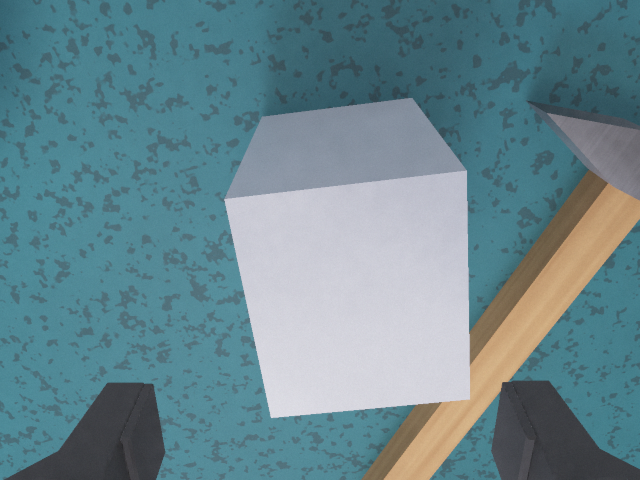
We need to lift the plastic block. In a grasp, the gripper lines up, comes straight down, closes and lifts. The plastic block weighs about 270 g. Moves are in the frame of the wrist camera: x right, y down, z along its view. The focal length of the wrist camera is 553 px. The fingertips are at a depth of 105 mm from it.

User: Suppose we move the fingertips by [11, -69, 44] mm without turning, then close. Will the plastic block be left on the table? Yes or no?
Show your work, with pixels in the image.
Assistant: Open fingertips: [248, 112] and [485, 110]
Their height above the table: 51 mm
Way in: clear.
The fingers overlap it by 33 mm from their tips.
They meet a corner or a slope.
That's too steep for friction to hold.
Answer: Yes

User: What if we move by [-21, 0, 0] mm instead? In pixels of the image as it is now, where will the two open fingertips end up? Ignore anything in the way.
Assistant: [52, 418] and [387, 416]

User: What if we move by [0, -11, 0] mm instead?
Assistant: [160, 362] and [495, 360]
